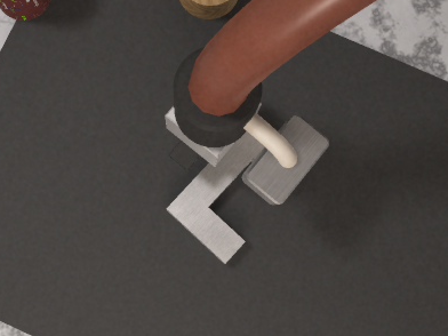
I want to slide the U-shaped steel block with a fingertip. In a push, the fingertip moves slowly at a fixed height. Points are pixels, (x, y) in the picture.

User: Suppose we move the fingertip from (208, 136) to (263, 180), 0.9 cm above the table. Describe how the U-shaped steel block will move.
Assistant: It slides, and turns clockwise by about 35° (seen from above).
